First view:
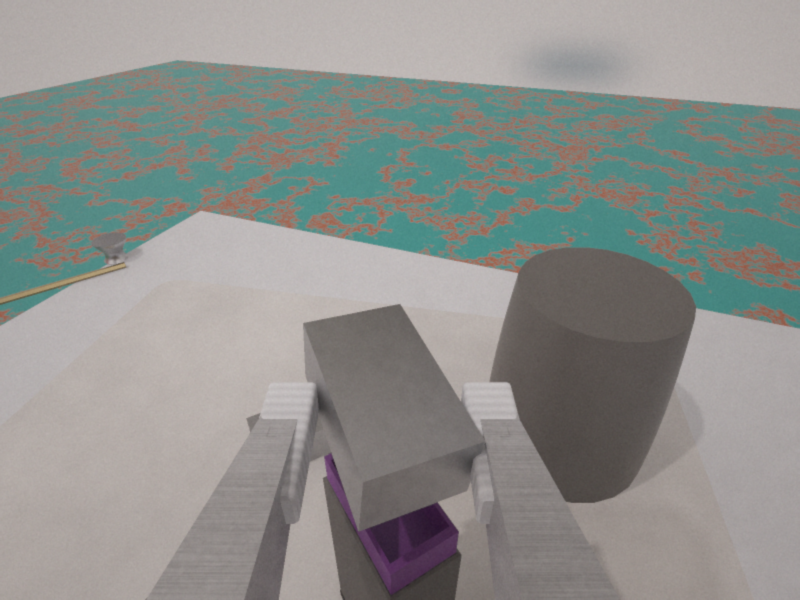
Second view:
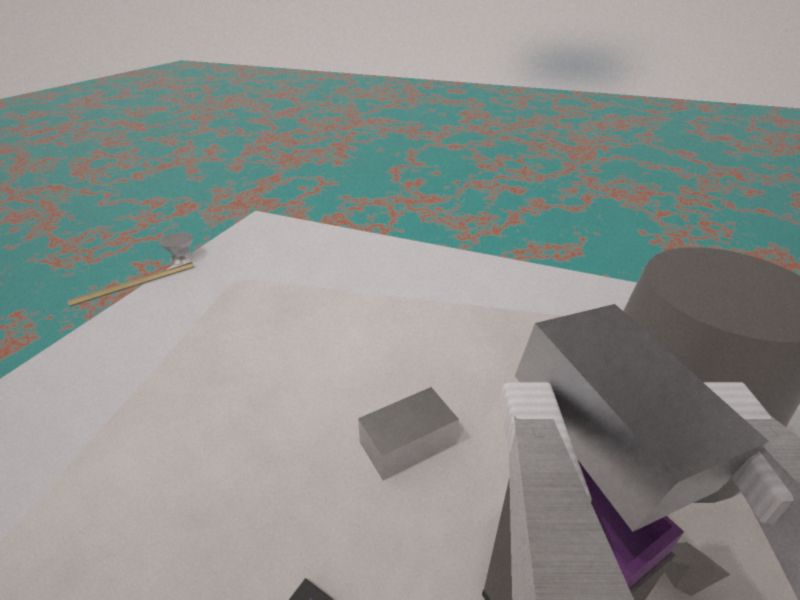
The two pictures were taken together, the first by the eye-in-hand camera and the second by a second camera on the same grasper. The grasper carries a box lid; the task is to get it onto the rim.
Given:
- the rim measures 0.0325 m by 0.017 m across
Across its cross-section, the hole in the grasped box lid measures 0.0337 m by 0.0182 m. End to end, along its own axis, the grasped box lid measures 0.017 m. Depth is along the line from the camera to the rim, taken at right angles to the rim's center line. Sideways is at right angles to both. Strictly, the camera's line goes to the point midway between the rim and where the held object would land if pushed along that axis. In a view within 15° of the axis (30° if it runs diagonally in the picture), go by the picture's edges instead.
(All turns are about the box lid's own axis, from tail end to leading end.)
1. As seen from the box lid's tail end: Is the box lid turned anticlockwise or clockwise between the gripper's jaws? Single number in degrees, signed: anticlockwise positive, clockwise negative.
23
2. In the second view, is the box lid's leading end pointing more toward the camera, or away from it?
away
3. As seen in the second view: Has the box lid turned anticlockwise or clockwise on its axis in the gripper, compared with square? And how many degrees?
anticlockwise, 23°
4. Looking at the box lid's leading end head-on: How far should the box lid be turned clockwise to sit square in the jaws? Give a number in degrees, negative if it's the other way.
-23
